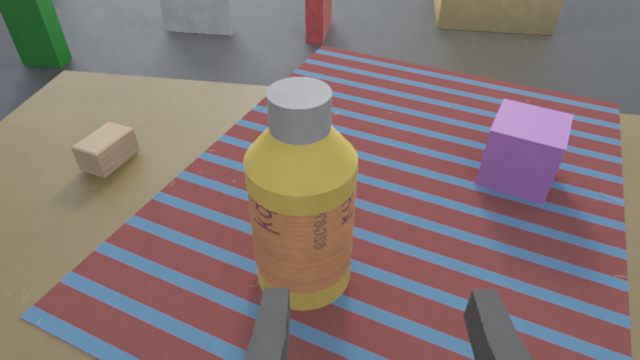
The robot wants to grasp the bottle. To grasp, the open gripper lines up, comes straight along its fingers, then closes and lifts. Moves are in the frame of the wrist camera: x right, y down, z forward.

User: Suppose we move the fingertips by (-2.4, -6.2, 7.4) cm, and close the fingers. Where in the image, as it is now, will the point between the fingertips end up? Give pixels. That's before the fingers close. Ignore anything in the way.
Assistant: (306, 126)

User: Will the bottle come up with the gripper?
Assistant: Yes.

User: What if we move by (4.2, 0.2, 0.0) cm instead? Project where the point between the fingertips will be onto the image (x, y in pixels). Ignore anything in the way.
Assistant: (515, 308)
